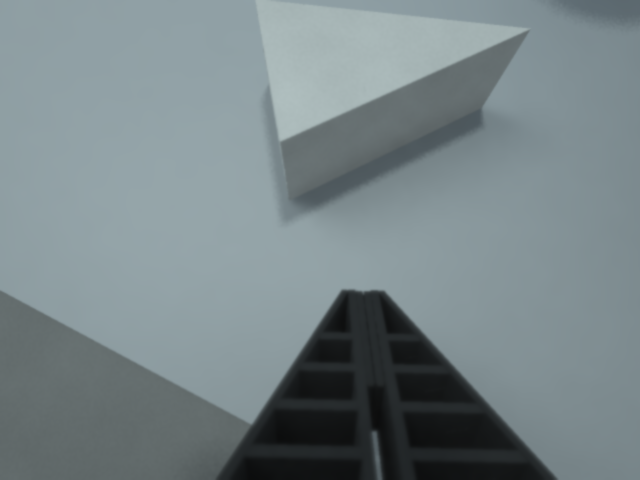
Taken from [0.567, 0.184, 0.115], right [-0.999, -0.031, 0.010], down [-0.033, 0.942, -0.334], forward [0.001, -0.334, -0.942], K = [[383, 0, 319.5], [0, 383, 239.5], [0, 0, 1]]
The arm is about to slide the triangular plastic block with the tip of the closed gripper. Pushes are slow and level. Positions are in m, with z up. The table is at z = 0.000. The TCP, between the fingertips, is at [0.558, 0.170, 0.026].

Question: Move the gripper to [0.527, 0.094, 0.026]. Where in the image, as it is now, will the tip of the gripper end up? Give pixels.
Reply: [461, 59]

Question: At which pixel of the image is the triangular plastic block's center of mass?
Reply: [352, 95]

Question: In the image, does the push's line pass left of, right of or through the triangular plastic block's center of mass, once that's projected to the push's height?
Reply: Right of it

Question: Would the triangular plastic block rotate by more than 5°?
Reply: Yes.
